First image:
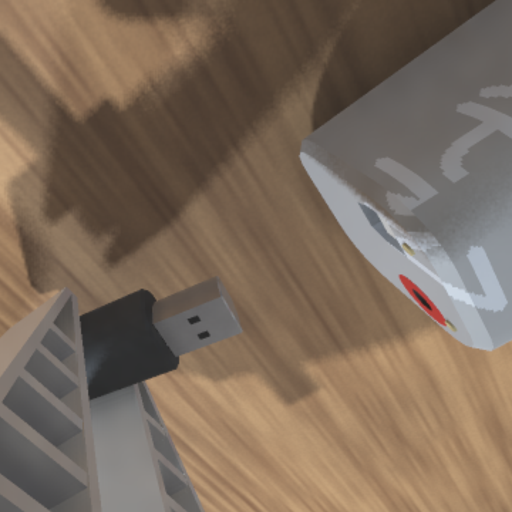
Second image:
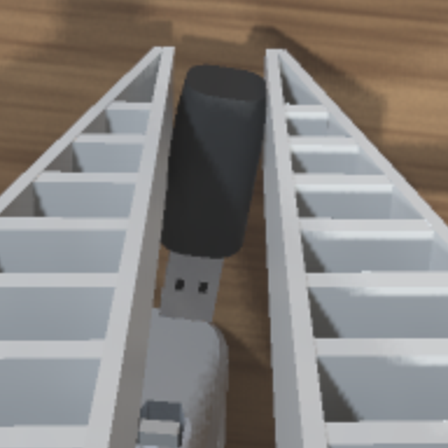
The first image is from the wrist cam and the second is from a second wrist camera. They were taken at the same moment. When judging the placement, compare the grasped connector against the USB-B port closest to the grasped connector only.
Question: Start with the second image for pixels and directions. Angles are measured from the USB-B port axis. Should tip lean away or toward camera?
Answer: away
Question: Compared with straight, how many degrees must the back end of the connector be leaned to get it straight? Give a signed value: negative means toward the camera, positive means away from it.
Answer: -7°
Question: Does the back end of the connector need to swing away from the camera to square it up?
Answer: No
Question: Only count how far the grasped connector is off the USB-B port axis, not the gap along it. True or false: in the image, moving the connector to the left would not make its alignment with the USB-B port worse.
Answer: True
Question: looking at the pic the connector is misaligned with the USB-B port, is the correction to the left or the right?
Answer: to the left
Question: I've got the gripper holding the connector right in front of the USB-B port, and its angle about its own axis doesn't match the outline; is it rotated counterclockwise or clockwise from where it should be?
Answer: It's rotated 6° counterclockwise from where it should be.
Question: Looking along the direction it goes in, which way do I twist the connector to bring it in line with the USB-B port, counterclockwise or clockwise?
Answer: Twist it 6° clockwise.
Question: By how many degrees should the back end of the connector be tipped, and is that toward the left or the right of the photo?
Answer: 8°, toward the left.
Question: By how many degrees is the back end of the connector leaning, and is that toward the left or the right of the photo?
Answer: 8°, toward the right.
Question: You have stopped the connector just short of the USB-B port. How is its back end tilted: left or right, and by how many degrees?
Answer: Right, 8°
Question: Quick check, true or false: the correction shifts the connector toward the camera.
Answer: False
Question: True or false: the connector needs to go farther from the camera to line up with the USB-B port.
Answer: True
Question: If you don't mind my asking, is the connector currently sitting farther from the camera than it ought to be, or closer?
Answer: closer
